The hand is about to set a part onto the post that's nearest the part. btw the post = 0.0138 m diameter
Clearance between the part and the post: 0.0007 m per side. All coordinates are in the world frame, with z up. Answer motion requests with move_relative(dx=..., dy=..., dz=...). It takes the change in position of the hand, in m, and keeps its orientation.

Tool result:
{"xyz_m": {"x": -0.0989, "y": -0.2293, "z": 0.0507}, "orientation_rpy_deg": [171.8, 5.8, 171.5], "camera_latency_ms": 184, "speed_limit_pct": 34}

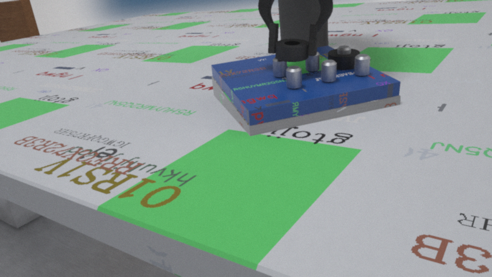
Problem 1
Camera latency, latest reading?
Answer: 184 ms

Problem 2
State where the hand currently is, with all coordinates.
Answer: {"x": -0.0989, "y": -0.2293, "z": 0.0507}
